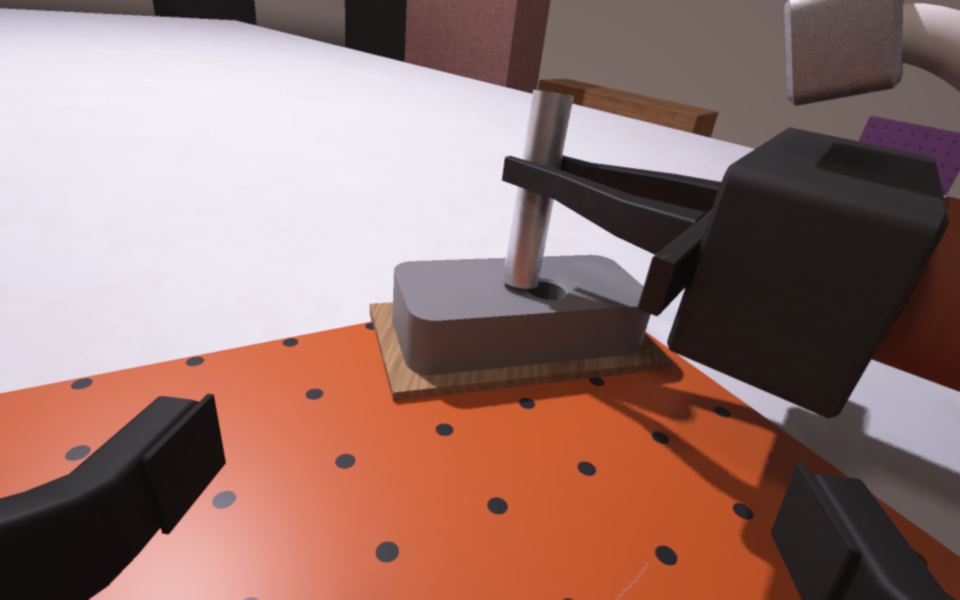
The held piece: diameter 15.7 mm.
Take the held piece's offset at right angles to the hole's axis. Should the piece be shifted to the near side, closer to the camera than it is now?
No

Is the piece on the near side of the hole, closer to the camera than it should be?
Yes

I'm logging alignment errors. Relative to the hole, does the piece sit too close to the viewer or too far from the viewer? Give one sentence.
It sits too close to the viewer.

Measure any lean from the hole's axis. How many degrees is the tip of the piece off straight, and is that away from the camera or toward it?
9°, toward the camera

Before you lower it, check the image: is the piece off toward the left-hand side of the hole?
Yes

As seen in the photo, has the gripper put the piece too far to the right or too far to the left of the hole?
It has put it too far to the left.
